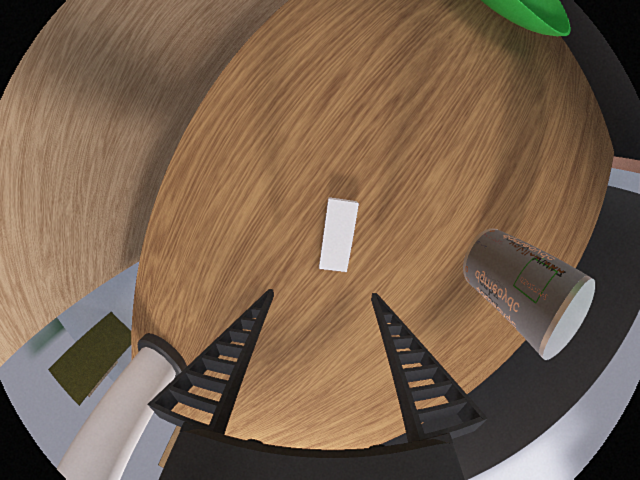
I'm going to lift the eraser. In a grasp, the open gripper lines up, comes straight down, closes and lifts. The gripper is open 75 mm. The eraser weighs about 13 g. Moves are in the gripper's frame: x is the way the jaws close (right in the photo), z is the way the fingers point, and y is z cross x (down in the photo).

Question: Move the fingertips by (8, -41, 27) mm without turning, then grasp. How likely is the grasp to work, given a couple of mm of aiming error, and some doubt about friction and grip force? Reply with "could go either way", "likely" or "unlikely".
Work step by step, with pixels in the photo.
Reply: Open fingertips: (288, 232) and (380, 235)
Their height above the table: 6 mm
Way in: clear.
The fingers overlap it by 6 mm from their tips.
Width at the pads: 23 mm
Once gripped, the pads press on it about 5° from head-on.
Weight: about 13 g
Center of mass: (337, 235), 1 mm horizontally from the middle of where it's gripped
The pads can hold that.
Answer: likely

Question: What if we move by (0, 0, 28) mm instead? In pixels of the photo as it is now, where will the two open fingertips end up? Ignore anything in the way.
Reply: (280, 276) and (365, 279)

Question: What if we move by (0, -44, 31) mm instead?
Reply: (279, 226) and (370, 230)

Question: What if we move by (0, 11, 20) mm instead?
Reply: (279, 291) and (365, 295)

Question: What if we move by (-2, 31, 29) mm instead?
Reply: (280, 304) and (359, 307)

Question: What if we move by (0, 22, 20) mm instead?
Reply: (280, 302) and (364, 305)

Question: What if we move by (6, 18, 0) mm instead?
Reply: (282, 311) and (375, 314)

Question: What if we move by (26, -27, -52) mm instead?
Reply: (298, 304) and (439, 303)
